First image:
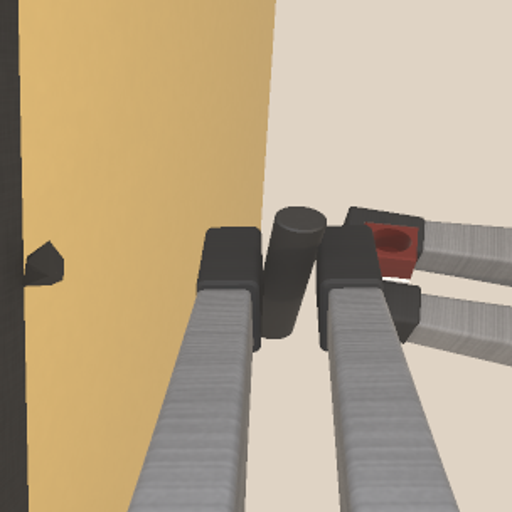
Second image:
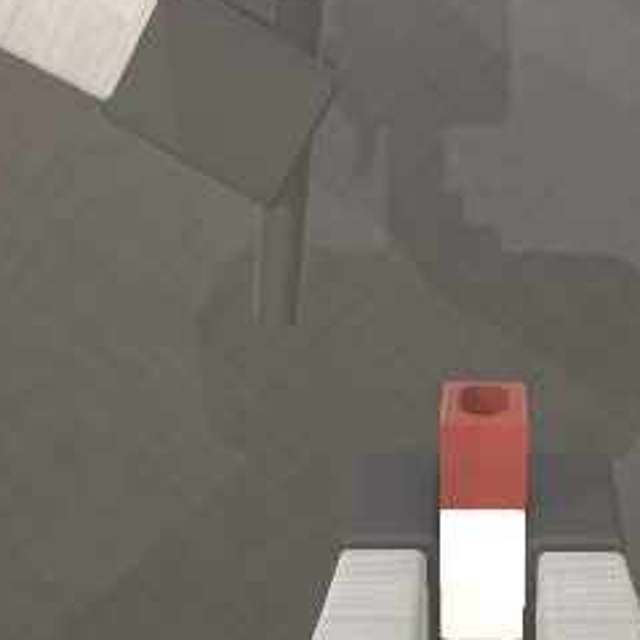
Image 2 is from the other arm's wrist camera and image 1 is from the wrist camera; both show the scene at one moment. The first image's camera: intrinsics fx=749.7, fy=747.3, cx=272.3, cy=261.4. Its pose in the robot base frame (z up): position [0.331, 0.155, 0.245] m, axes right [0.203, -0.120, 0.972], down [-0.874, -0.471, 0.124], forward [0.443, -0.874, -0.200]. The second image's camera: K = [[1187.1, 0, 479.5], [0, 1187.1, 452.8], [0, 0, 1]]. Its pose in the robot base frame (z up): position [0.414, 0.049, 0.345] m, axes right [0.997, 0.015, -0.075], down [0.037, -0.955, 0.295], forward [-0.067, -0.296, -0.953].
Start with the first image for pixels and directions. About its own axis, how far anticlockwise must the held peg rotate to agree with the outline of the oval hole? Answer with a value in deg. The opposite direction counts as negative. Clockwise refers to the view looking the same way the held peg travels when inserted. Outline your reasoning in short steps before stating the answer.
Across its tip, its midline runs from (250, 327) to (292, 329)
Matched to the oval hole, that would run from (251, 324) to (292, 332)
So it's rolled about 8° anticlockwise
Answer: -8
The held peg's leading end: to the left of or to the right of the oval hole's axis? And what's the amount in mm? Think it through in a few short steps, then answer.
Tip at (271, 328), oval hole at (390, 240)
Gap along the axis ≈ 1.8 mm
Pushed straight in, it lands at (272, 331)
Its miss has a component of 108.1 px to the left
Scale that way ≈ 5.06 px/mm
Offset = 108.1 / 5.06 = 21.4 mm
Answer: 21.4 mm left
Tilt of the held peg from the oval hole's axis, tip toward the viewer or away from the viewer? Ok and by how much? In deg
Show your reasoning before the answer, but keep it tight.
If it were straight, the held peg would be seen about 22° from end-on
It's seen about 30° from end-on
Its tail end leans 30 - 22 = 8° away from the viewer, so its tip points toward the viewer
Answer: 8 deg toward
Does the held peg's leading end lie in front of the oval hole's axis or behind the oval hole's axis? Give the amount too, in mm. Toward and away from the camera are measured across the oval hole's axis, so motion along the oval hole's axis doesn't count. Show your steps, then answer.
The first image: tip at (271, 328), oval hole at (390, 240)
The second image: tip at (277, 316), oval hole at (484, 399)
Let g be the gap along the axis, d the offset away from the first image's camera, and s the offset to the right in the first image
s ≈ -21.4 mm
In the first image it looks -21.4 mm out along the axis: 0.49 g + 0.86 d + 0.12 s = -21.4
In the second image it looks 9.0 mm out along the axis: 0.94 g - 0.34 s = 9.0
Solving: g = 1.8 mm, d = -22.9 mm
Answer: 22.9 mm in front
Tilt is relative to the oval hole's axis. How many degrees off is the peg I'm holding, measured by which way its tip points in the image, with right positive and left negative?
-8°
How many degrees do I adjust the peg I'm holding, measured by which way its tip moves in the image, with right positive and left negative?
8°
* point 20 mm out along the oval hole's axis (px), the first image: (403, 187)
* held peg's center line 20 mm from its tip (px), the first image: (287, 270)
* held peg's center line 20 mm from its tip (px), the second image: (289, 137)
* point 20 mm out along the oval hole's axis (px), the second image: (486, 185)
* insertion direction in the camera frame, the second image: [-0.01, 0.92, 0.39]
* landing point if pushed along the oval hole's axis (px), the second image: (278, 331)
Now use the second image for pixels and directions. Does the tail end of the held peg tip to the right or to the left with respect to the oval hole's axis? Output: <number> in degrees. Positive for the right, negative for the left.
7
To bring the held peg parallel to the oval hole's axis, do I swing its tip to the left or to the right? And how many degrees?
7 deg right
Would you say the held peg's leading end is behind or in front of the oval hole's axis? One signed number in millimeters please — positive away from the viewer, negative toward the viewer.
23.5
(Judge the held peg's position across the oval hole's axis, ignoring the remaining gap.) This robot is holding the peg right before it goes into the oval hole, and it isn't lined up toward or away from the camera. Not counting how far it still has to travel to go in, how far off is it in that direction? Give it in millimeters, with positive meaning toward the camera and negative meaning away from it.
-23.5 mm
